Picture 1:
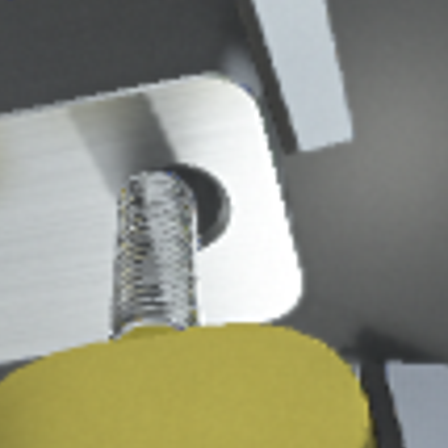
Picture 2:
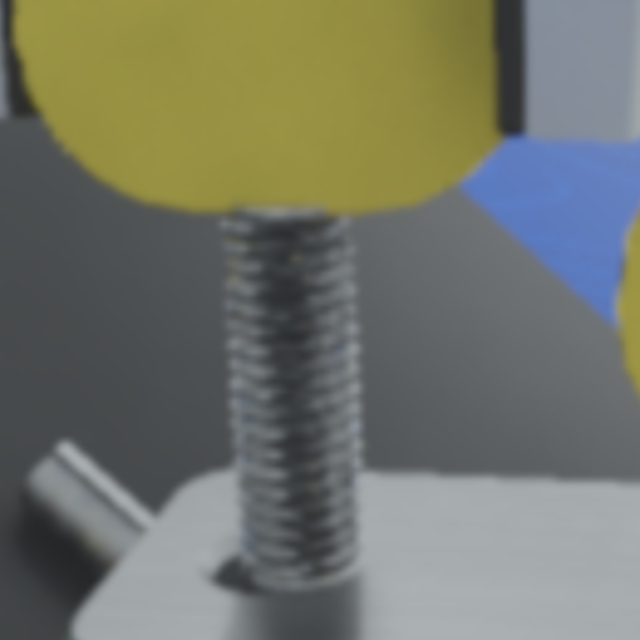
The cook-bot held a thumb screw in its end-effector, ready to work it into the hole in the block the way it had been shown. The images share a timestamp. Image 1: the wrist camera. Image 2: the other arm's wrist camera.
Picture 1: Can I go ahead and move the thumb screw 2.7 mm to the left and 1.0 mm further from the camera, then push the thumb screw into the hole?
Not yet. That move goes the wrong way. Shift the thumb screw 2.7 mm to the right and 1.0 mm further from the camera. Then guide it straight in.
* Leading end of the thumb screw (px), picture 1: (156, 203)
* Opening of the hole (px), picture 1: (178, 208)
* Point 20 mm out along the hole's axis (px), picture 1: (181, 308)
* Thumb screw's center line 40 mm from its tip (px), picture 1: (156, 429)
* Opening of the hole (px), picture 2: (278, 558)
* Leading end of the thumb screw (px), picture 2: (302, 563)
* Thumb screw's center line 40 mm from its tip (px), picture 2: (280, 65)
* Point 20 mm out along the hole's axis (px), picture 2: (268, 320)
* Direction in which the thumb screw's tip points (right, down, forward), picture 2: [0.03, 0.99, 0.17]
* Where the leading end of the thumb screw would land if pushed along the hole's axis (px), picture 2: (303, 568)
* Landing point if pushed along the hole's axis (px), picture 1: (156, 201)
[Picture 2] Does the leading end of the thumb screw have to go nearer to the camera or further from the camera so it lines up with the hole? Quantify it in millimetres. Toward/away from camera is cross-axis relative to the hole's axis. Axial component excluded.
Further, 2.2 mm
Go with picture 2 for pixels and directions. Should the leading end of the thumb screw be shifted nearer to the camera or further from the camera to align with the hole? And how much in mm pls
Further, 2.2 mm
